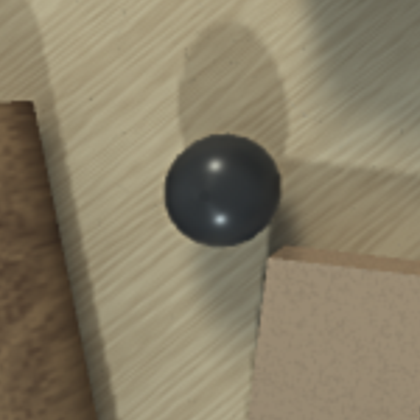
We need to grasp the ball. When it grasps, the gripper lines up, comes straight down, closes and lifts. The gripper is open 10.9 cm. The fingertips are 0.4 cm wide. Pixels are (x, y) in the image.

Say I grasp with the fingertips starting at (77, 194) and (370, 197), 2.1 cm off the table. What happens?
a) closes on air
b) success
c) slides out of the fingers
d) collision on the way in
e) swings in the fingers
b
